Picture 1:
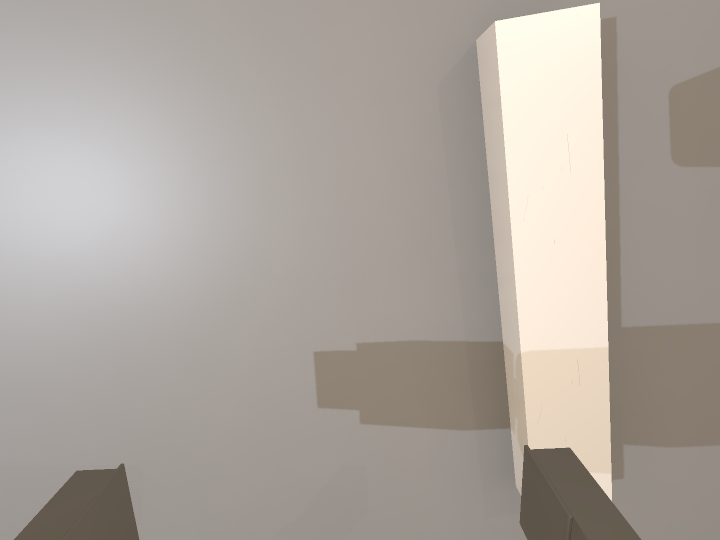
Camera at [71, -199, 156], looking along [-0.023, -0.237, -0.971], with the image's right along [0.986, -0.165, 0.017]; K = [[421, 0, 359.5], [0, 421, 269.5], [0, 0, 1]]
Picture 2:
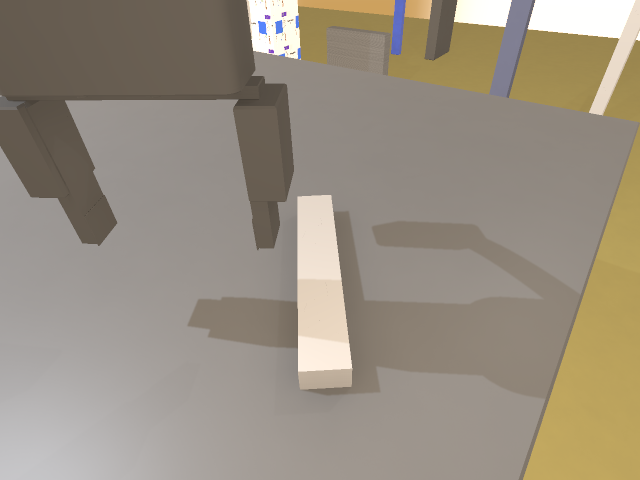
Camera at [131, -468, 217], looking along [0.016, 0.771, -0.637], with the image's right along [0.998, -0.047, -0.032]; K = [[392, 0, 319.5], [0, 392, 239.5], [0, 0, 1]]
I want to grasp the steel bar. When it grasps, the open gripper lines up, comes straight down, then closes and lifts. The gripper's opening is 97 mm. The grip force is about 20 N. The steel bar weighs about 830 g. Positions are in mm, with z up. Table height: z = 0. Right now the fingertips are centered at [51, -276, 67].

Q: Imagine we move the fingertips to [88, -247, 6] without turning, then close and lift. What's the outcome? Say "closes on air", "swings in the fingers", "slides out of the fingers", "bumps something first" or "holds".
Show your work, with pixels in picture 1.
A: Open fingertips: [290, 297] and [550, 285]
Their height above the table: 6 mm
Way in: a finger hits the steel bar at [573, 264].
Answer: bumps something first

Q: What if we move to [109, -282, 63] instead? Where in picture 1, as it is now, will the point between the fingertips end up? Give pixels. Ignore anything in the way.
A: [551, 468]

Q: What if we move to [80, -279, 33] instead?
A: [421, 411]
